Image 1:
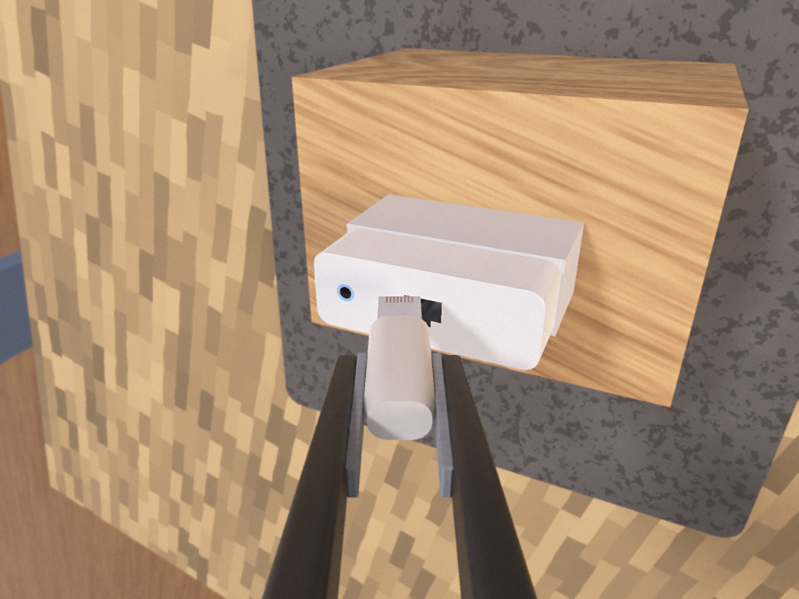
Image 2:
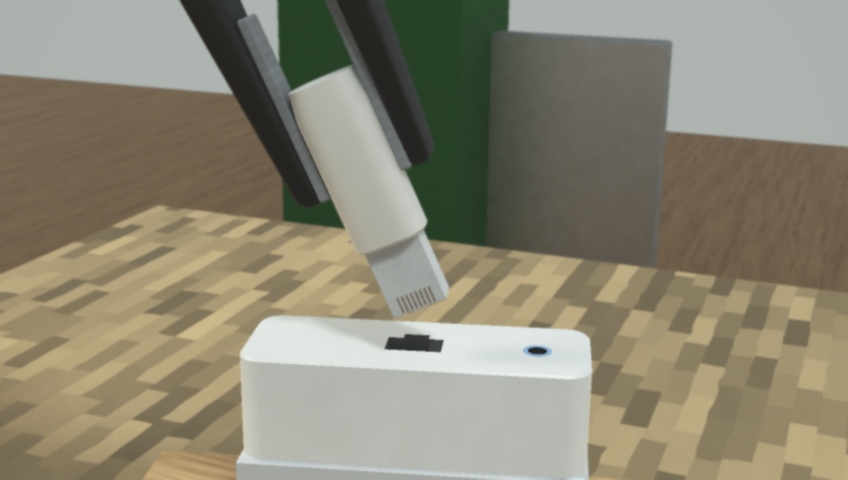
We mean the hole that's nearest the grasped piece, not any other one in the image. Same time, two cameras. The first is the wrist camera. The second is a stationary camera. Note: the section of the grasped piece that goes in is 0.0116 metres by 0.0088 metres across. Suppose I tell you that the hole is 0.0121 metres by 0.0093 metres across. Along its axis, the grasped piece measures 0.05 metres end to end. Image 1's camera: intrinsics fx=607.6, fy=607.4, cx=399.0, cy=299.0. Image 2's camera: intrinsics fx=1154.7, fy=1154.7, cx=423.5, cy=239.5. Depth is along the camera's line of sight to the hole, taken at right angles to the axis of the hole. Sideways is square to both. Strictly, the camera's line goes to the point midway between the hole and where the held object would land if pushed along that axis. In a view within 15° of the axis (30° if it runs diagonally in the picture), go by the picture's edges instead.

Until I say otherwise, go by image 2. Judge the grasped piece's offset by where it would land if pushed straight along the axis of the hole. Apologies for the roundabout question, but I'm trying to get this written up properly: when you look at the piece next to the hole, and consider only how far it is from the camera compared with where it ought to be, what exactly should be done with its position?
Move it farther from the camera
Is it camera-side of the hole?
Yes.
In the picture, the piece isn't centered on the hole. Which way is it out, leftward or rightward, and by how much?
Rightward, 1.6 mm
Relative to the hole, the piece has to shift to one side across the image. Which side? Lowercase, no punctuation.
left
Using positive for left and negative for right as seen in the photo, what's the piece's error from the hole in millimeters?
-1.6 mm
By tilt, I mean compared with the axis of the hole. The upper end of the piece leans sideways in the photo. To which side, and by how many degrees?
Left, 24°
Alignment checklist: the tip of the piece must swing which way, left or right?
left
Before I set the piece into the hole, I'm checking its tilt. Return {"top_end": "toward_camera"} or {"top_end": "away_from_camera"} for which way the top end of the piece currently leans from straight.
{"top_end": "away_from_camera"}
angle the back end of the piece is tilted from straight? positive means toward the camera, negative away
-2°
